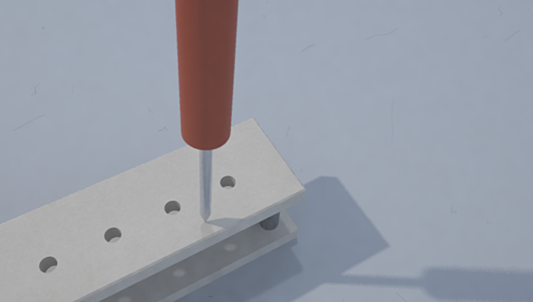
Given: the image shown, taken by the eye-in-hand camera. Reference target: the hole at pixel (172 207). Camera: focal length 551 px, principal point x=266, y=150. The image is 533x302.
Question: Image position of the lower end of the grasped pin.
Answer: x=205, y=221
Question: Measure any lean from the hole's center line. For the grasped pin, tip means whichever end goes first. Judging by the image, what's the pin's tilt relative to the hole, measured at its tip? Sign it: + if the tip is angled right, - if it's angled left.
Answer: -3°
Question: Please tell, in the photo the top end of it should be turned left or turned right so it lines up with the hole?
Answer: left
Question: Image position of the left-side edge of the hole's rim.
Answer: x=164, y=208
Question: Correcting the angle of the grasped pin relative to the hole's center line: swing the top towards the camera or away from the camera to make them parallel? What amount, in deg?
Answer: Towards, 3°
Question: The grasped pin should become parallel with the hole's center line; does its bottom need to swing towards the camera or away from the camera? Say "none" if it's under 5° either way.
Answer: none
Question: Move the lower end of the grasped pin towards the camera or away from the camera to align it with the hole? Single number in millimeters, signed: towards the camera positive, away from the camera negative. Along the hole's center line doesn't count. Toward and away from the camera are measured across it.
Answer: -5
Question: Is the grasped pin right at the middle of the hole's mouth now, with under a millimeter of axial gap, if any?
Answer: Yes
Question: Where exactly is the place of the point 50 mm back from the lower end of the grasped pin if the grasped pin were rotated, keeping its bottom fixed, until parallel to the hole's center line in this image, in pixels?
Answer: x=190, y=50
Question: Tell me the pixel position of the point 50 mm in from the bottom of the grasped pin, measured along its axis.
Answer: x=206, y=37
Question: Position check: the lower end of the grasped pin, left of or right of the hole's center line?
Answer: Right
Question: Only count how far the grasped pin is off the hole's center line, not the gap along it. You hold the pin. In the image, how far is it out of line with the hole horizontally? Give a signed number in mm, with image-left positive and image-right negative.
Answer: -7 mm
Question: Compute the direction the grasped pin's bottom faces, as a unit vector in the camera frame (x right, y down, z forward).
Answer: [-0.09, 0.63, 0.77]
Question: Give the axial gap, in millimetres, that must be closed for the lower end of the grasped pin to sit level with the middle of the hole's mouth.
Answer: 0 mm
